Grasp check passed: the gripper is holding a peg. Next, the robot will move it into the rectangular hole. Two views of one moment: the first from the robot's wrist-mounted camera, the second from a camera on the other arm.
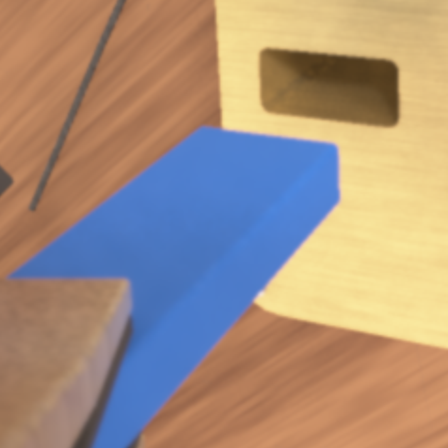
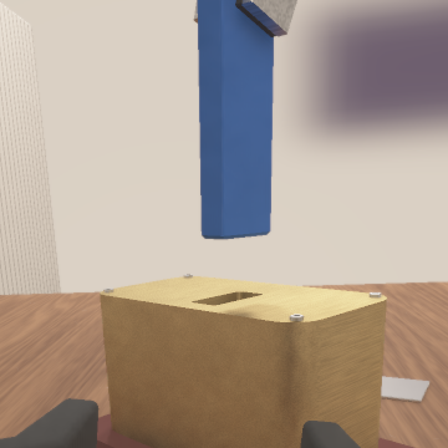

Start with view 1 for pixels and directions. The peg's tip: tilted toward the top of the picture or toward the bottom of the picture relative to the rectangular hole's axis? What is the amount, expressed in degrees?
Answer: Up, 1°
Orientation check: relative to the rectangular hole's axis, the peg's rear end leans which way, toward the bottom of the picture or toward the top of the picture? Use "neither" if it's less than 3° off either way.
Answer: neither
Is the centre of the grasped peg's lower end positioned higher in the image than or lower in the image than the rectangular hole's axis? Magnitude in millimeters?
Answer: Lower, 5.8 mm
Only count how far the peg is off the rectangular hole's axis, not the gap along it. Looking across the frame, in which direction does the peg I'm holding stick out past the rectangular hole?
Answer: To the left.
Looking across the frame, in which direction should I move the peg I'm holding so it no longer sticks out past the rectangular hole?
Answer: To the right.
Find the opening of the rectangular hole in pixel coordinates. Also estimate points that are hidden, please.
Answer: (327, 87)
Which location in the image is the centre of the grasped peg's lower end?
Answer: (270, 162)
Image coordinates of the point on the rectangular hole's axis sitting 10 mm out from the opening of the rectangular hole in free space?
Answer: (304, 106)
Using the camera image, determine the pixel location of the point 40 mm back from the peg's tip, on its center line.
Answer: (145, 279)
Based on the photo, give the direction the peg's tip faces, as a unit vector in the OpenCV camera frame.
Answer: [0.40, -0.31, 0.86]
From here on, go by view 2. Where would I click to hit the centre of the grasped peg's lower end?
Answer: (236, 236)
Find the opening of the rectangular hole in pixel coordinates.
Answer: (227, 298)
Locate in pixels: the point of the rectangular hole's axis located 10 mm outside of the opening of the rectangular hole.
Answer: (227, 269)
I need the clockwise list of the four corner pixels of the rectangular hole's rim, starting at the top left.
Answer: (189, 302), (239, 291), (265, 294), (214, 305)
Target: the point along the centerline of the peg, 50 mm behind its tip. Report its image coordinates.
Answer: (236, 70)
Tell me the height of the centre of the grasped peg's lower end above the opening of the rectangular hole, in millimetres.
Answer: 21.3 mm
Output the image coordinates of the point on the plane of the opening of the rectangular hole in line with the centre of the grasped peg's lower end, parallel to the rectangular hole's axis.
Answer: (237, 300)
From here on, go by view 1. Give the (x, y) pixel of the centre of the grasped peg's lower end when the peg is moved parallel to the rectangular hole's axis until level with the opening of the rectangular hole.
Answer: (322, 117)
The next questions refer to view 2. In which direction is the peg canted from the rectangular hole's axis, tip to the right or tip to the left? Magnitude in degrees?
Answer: Left, 1°
